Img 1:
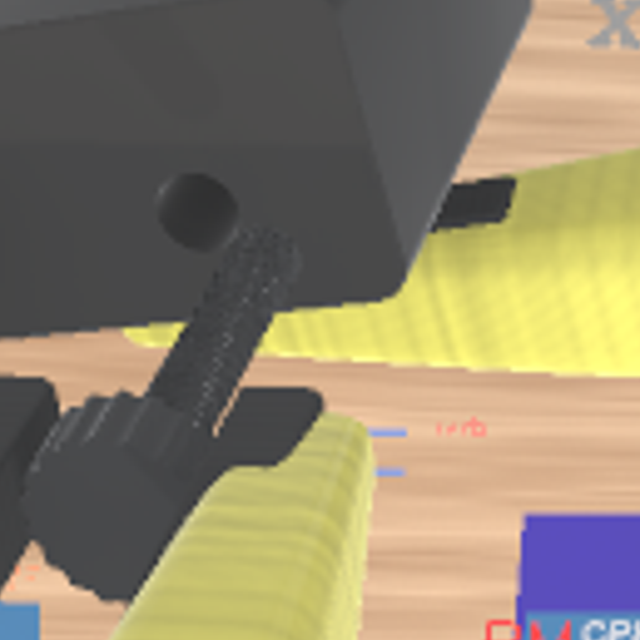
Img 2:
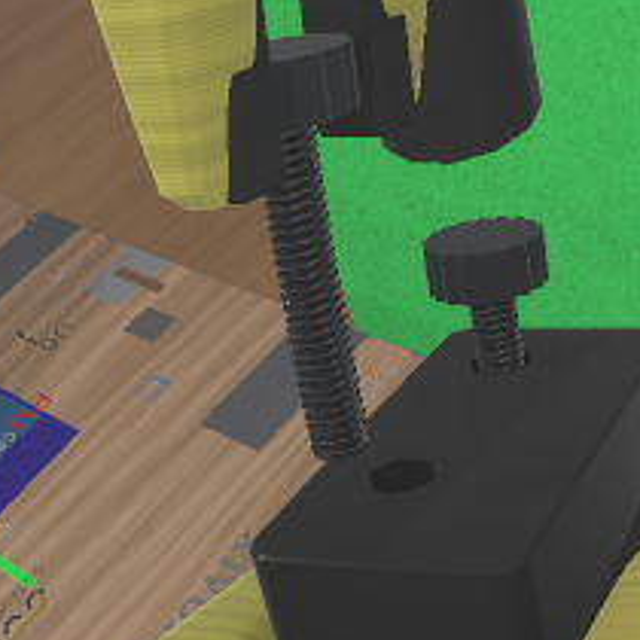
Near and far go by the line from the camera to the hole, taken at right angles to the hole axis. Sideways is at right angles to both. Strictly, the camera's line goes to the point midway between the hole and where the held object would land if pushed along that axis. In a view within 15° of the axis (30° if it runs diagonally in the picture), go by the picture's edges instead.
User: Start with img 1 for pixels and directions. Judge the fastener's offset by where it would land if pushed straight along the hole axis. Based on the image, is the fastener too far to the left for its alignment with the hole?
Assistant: No
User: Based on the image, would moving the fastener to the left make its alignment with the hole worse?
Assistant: No
